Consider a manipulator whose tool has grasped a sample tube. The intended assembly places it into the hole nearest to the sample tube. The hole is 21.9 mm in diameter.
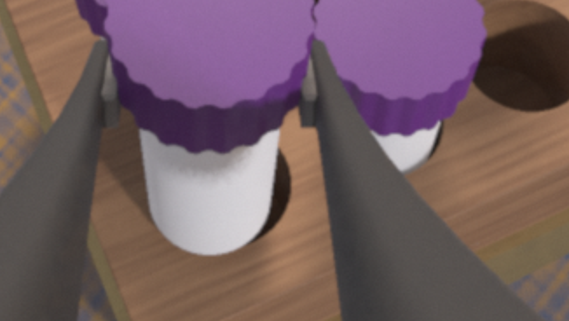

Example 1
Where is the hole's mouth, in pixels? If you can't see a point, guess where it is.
[225, 183]
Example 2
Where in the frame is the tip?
[209, 197]
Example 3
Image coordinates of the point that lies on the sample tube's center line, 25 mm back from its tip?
[209, 136]
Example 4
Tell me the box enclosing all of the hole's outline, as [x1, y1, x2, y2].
[159, 122, 291, 248]
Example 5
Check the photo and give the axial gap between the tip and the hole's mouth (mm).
1.7
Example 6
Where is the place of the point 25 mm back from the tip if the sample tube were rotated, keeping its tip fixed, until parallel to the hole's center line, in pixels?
[201, 138]
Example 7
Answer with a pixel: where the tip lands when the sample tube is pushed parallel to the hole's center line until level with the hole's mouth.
[210, 201]
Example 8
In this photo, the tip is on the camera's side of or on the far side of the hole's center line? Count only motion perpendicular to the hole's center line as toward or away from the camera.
Camera's side
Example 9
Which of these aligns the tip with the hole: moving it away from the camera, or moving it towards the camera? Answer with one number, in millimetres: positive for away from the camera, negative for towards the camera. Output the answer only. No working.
2.7
